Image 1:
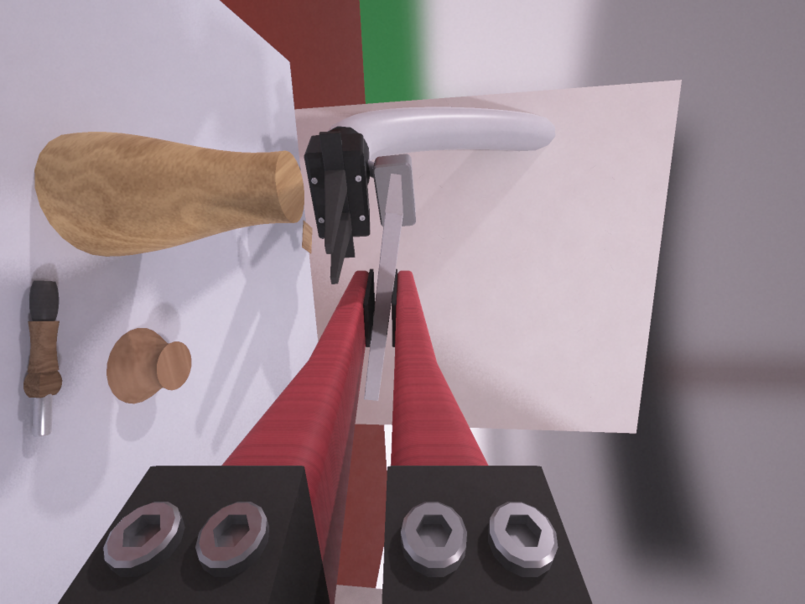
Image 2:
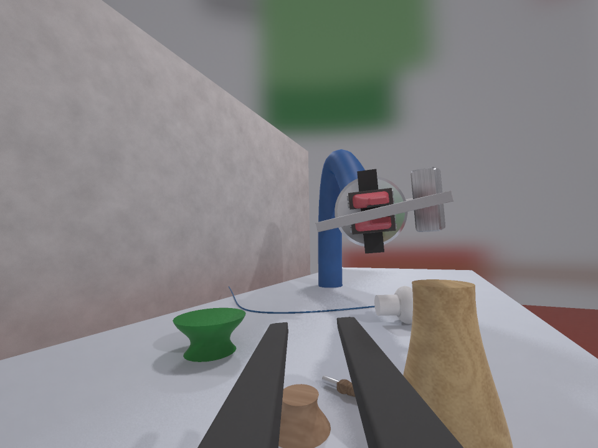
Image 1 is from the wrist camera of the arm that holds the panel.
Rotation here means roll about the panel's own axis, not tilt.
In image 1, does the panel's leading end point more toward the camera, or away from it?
Away

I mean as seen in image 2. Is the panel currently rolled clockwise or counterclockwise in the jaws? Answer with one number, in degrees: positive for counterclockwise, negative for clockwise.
8
